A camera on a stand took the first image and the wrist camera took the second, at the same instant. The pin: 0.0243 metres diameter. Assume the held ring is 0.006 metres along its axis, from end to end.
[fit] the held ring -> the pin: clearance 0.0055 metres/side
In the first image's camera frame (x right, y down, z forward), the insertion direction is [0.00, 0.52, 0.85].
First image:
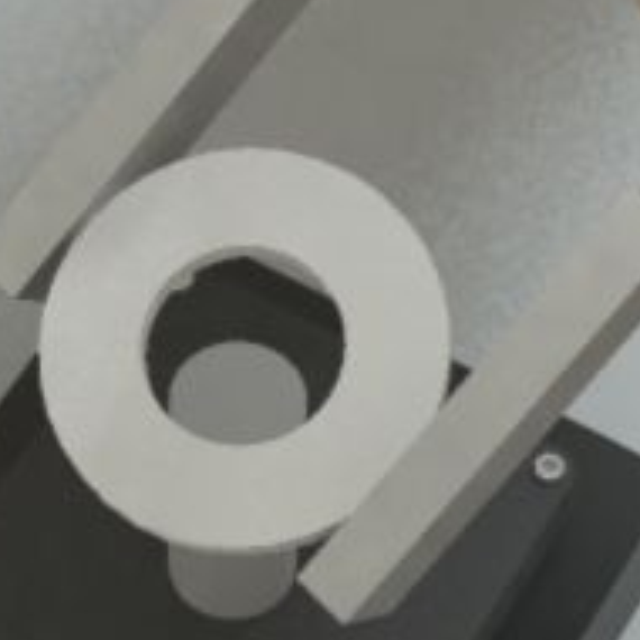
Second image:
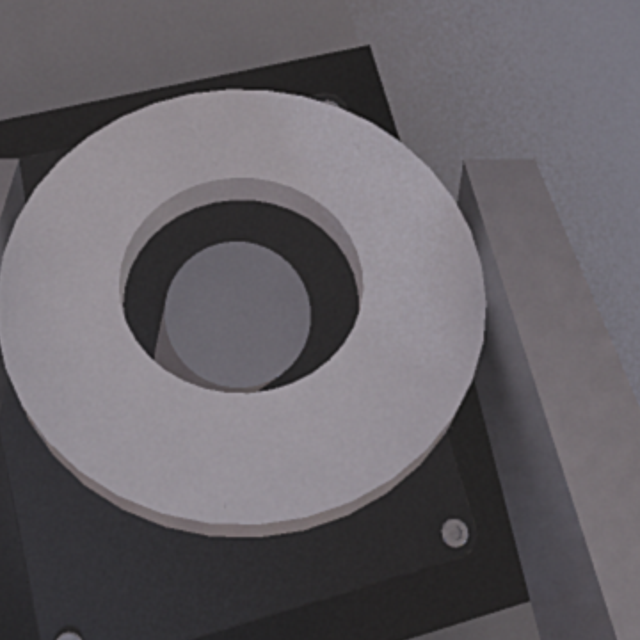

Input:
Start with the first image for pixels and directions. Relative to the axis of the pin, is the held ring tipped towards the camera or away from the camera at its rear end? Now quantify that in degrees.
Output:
17° towards

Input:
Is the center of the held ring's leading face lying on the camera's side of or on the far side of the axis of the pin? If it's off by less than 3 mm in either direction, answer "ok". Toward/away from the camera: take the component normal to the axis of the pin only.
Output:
ok

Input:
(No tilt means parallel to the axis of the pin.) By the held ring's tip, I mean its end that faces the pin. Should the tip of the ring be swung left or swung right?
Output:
It should be swung left.

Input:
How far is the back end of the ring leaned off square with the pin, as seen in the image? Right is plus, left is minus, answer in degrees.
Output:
-8°
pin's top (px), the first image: [238, 400]
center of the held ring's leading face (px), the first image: [247, 354]
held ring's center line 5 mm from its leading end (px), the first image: [243, 346]
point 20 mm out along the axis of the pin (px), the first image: [240, 340]
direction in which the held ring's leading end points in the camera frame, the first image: [0.14, 0.26, 0.96]
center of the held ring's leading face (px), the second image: [241, 298]
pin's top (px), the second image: [238, 313]
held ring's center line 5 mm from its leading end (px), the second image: [241, 282]
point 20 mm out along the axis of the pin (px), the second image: [252, 291]
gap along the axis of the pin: 16 mm
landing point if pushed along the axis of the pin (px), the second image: [230, 315]
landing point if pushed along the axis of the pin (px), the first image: [245, 403]

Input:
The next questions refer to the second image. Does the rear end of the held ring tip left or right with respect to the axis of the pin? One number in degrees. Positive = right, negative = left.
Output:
-6

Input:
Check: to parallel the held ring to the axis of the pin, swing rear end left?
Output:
no
